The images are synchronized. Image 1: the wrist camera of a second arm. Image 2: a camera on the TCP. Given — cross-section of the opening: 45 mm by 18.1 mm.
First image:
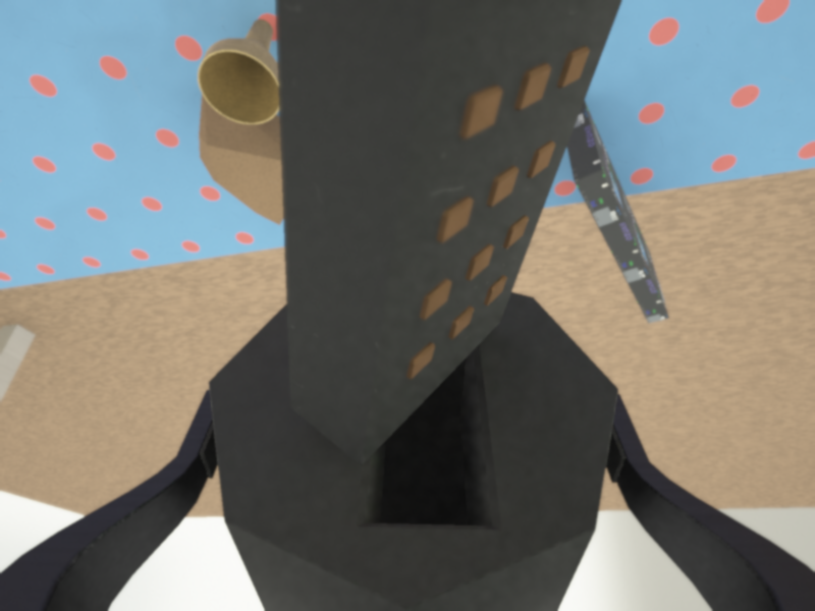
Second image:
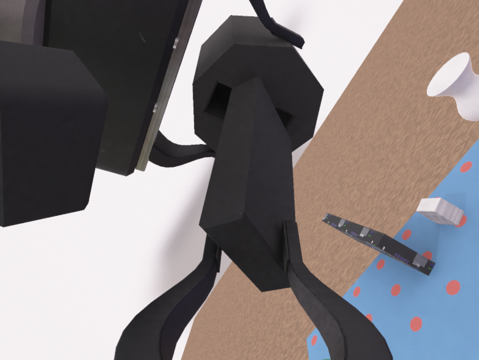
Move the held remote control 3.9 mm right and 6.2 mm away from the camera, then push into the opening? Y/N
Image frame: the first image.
No. That move goes the wrong way. Tilt the held remote control's back end 8° left and 5° away from the camera, pivoting on its tip. Turn it 36° counterclockwise, as seen from its back end. Shift the held remote control 3.9 mm right and 6.2 mm toward the camera. Then guide it straight in.
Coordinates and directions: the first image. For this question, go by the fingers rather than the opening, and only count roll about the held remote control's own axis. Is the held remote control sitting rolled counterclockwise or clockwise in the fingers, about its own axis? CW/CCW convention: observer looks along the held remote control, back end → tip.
counterclockwise
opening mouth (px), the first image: (427, 397)
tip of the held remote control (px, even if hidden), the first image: (406, 364)
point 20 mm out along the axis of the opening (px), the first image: (430, 309)
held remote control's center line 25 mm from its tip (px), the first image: (428, 258)
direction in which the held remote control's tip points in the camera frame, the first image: [-0.14, 0.71, 0.69]
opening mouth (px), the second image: (249, 114)
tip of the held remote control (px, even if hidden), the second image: (263, 114)
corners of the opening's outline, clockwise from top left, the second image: (218, 82), (293, 116), (276, 142), (204, 113)
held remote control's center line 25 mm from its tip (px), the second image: (261, 142)
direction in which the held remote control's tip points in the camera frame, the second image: [0.09, -0.68, 0.73]
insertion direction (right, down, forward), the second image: [-0.04, -0.61, 0.79]
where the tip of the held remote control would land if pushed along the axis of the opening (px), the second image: (262, 113)
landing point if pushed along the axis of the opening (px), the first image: (406, 371)
